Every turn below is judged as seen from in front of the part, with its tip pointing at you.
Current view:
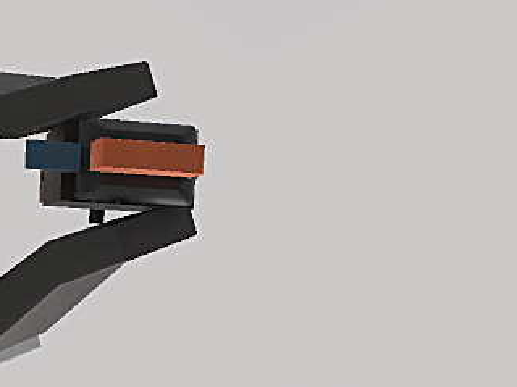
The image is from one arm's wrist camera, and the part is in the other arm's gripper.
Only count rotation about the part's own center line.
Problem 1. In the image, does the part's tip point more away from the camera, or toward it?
Toward

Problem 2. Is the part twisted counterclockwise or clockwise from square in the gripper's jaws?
Clockwise
